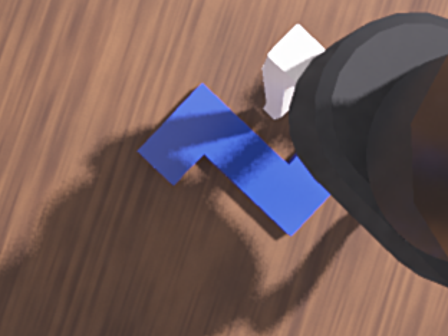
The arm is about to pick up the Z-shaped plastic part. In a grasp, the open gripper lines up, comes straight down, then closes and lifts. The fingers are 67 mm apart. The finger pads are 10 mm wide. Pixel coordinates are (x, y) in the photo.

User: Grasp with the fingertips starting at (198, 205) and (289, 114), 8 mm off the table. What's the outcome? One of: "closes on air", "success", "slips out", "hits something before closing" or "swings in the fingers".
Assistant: success
